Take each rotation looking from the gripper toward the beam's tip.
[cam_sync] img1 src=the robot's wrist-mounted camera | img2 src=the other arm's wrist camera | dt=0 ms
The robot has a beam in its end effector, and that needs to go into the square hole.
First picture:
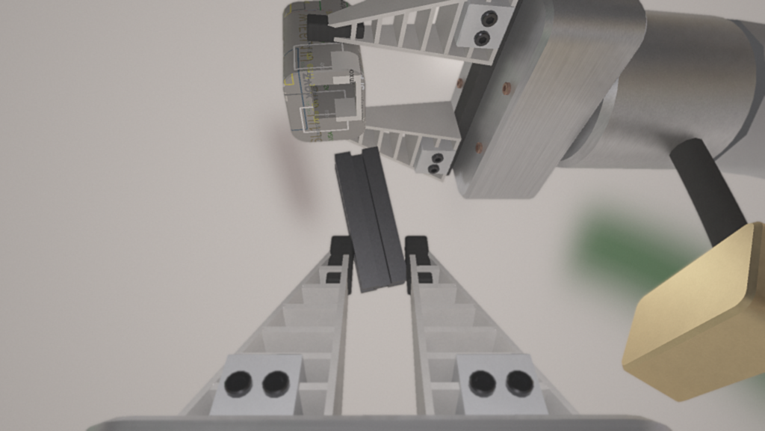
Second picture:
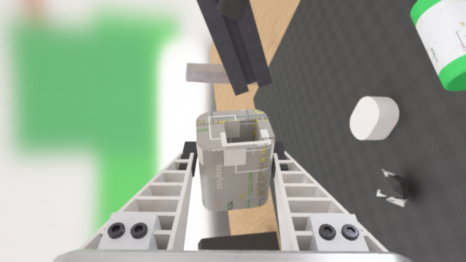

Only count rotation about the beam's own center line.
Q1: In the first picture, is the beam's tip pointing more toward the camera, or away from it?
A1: away
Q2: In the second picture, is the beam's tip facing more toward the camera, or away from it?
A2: away
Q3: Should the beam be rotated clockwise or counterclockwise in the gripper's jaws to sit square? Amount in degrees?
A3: counterclockwise, 4°
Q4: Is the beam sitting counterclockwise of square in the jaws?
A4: no
